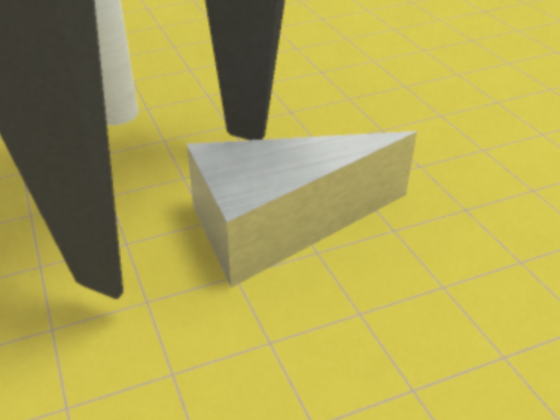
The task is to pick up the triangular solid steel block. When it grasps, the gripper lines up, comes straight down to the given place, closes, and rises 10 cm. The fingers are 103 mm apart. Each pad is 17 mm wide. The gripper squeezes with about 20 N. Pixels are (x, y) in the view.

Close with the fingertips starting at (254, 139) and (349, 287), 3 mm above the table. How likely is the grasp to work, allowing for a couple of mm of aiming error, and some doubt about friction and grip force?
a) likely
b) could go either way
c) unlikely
a
